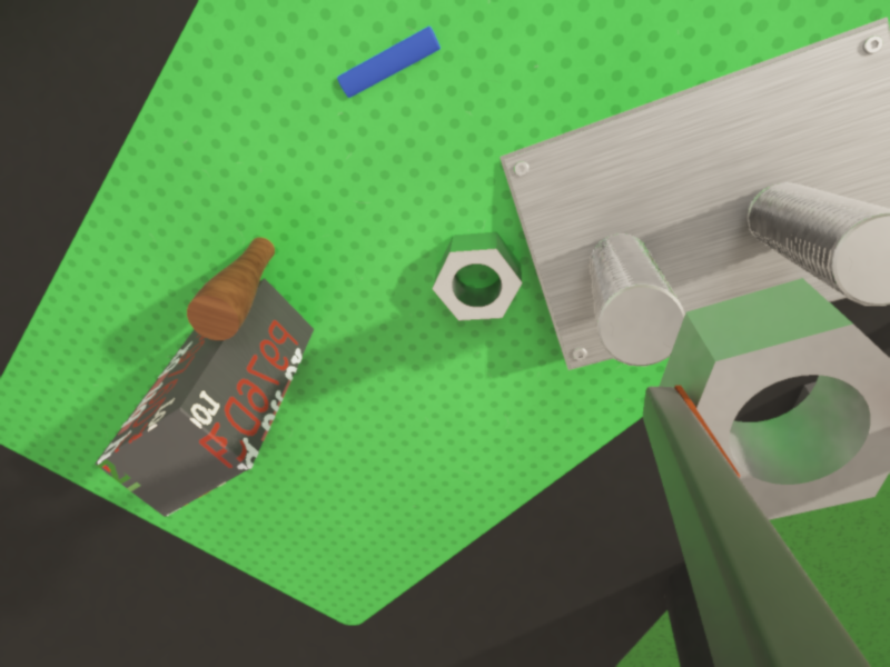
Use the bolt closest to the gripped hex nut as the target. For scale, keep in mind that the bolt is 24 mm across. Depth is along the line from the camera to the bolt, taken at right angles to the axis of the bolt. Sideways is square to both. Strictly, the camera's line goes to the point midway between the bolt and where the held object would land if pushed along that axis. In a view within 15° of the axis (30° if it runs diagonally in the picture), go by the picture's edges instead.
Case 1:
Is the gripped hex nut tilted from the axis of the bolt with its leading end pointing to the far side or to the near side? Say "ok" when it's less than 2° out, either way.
Near side
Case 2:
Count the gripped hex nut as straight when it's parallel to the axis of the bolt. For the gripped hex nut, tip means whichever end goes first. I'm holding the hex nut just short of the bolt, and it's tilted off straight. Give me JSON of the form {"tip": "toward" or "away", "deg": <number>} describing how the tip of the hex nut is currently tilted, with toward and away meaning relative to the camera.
{"tip": "toward", "deg": 11}
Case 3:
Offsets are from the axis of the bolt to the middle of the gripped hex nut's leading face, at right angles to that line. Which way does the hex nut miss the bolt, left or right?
right
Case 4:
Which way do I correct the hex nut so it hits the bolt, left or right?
left
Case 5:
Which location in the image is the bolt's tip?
(641, 326)
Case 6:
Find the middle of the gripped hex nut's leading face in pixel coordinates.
(758, 374)
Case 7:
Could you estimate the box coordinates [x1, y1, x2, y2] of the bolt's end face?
[600, 287, 683, 364]
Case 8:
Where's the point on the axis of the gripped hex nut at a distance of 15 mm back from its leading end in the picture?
(787, 415)
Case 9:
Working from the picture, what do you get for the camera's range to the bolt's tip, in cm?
18.5 cm
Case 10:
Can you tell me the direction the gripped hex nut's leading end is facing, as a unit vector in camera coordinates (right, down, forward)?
[0.07, -0.46, 0.89]
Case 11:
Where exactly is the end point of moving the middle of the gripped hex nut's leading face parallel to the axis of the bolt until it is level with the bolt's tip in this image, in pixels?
(720, 322)
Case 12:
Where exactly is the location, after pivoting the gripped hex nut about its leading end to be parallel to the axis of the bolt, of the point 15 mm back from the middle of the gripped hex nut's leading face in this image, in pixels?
(779, 403)
